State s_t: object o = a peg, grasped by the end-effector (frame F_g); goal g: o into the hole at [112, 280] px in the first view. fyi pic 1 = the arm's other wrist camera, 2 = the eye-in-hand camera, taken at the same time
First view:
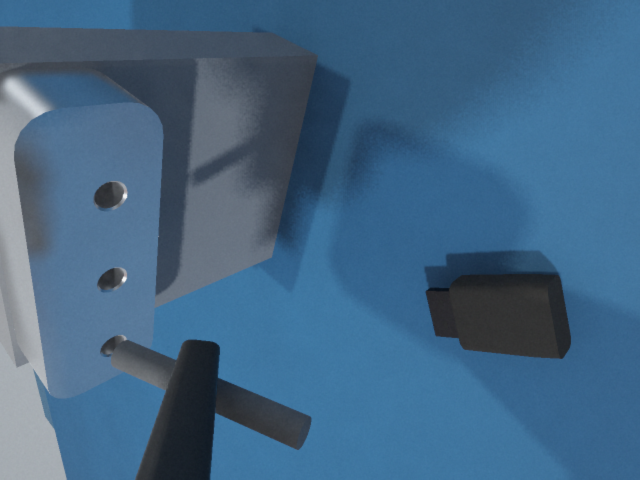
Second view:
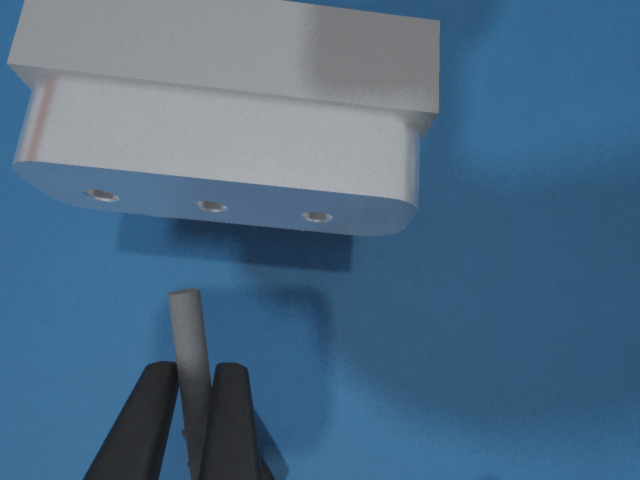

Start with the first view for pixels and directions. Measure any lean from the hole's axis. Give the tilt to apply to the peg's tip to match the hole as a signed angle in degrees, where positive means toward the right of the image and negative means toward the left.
+21°
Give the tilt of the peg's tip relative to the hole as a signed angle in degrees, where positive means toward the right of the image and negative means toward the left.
-21°
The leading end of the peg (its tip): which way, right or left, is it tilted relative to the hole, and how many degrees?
Left, 21°
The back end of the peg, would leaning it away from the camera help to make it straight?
Yes
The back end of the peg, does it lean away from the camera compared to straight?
No
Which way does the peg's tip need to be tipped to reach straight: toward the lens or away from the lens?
Toward the lens, by 4°.
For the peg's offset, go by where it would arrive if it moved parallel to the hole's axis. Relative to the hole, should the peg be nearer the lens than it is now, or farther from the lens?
Farther
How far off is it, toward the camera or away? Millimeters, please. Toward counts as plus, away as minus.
+2.4 mm
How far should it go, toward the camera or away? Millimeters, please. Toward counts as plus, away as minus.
-2.4 mm
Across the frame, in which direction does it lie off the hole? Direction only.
left
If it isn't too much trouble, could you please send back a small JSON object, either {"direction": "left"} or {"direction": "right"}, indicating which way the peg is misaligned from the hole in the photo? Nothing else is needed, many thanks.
{"direction": "left"}
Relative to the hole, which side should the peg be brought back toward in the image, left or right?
Right
